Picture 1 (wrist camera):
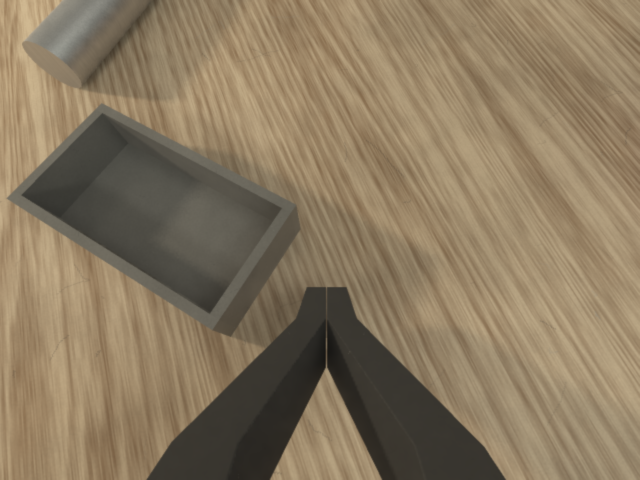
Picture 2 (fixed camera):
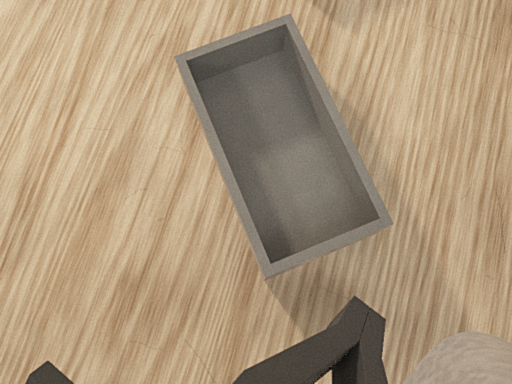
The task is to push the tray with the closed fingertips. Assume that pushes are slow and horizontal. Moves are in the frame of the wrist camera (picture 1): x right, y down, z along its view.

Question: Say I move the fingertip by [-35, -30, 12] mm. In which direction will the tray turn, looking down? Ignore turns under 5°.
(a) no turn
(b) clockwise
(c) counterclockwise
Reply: c
